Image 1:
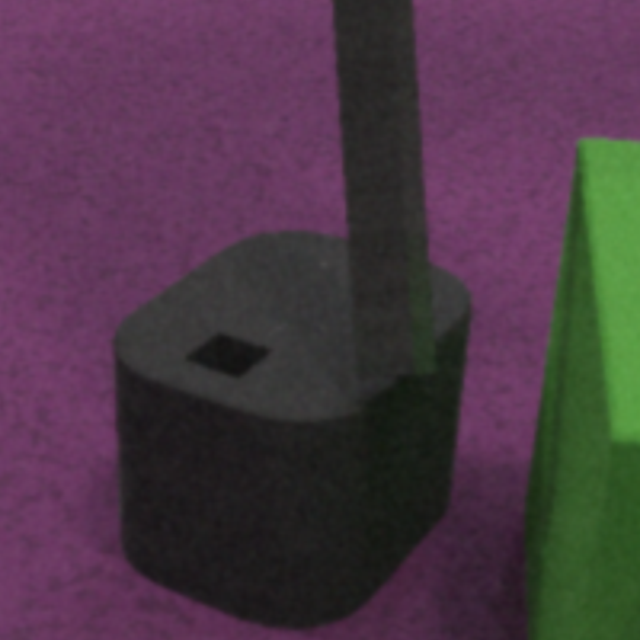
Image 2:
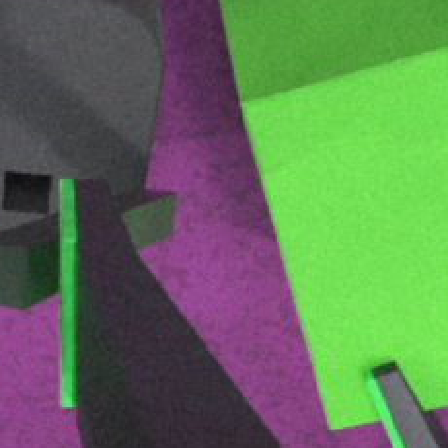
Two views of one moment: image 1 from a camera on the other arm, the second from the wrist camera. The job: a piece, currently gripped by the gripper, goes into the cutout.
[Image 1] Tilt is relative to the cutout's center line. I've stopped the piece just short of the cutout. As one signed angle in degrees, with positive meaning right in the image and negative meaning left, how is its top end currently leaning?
-7°

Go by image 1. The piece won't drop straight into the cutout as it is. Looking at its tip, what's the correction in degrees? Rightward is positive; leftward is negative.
-7°

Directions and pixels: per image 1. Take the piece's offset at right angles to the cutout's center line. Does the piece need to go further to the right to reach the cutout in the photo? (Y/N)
N

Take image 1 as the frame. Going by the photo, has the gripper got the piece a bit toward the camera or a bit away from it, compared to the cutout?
A bit toward the camera, 9.4 mm.

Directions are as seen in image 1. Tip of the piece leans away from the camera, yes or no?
No

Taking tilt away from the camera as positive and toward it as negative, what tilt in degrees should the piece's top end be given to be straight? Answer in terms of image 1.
-31°

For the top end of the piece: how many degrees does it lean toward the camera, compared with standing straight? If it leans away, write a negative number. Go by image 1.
-31°
